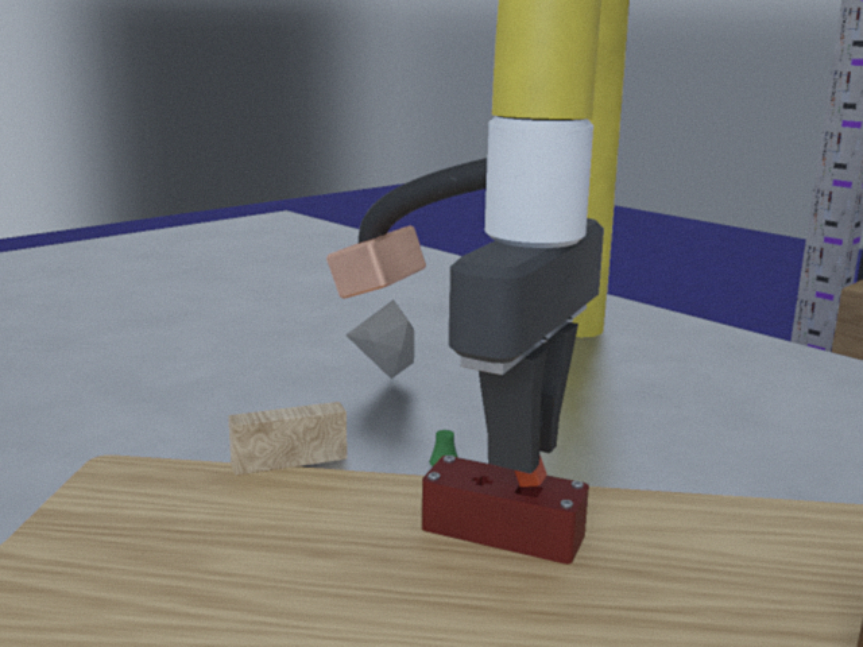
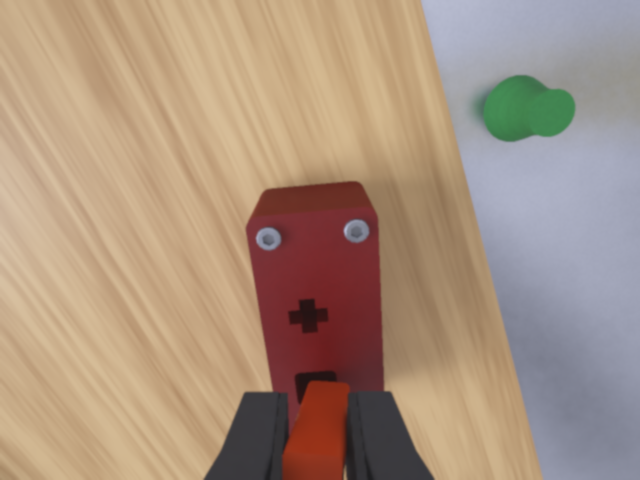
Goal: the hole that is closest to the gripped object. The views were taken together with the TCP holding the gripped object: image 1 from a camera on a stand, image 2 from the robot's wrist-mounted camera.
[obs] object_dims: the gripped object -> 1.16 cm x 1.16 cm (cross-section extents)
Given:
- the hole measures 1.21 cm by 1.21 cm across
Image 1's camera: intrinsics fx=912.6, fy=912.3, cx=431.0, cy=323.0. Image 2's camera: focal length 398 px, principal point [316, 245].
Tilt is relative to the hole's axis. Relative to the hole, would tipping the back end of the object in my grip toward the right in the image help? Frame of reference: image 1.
Yes
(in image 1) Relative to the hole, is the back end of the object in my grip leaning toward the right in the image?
No
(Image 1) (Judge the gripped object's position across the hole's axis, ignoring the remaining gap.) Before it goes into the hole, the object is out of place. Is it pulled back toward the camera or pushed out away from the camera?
Pushed out
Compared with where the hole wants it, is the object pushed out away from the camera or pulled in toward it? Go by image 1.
Pushed out
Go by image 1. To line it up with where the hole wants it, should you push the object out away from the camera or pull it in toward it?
Pull in
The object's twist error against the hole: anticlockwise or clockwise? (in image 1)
The twist error is clockwise.
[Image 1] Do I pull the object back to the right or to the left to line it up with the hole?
left
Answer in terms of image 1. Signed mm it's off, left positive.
-2.0 mm
